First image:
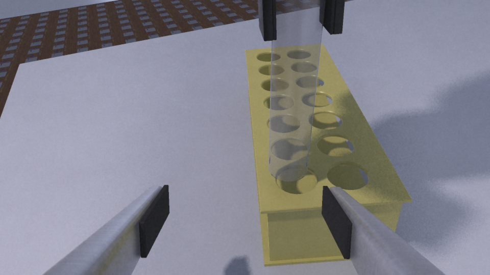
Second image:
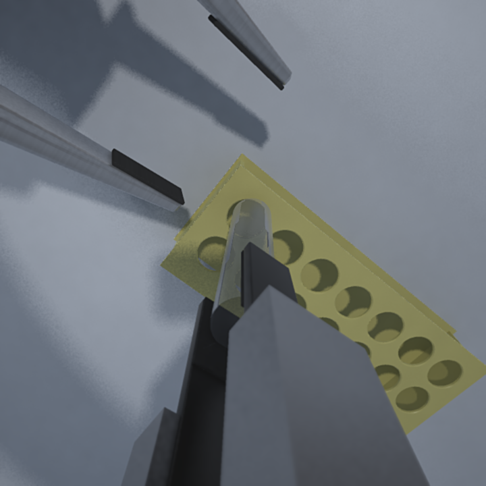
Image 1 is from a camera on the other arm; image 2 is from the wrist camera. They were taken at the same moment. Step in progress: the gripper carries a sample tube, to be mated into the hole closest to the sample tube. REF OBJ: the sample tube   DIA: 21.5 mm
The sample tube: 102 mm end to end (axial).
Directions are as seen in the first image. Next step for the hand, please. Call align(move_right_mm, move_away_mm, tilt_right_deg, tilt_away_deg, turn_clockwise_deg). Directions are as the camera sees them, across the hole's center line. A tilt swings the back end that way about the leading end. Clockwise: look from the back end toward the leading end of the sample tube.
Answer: align(5.0, 1.0, -3, -1, 0)

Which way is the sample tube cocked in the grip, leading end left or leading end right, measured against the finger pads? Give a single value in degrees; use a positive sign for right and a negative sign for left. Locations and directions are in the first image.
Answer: -3.0
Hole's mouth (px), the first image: (296, 178)
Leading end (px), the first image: (287, 169)
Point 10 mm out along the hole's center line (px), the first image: (296, 165)
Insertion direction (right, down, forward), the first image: [0.07, 0.81, 0.58]
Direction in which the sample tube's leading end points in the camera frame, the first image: [0.02, 0.82, 0.58]
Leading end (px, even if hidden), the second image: (251, 216)
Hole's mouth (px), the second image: (246, 219)
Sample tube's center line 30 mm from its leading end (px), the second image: (250, 237)
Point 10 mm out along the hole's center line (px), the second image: (246, 224)
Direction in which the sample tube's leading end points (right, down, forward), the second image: [0.04, -0.40, 0.92]
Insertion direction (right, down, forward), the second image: [0.01, -0.36, 0.93]
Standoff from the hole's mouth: 7.7 mm
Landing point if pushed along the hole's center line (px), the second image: (251, 212)
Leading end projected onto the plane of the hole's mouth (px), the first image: (287, 179)

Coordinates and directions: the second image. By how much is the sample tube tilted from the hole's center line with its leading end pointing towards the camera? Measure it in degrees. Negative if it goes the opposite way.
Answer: +2.5

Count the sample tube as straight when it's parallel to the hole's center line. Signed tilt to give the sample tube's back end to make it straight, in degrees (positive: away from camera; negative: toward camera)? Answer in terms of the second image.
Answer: -2.5°

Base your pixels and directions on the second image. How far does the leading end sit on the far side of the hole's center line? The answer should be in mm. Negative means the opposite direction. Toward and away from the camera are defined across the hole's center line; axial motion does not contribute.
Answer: -4.1

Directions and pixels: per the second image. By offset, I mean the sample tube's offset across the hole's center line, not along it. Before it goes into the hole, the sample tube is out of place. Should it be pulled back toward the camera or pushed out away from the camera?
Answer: Pushed out
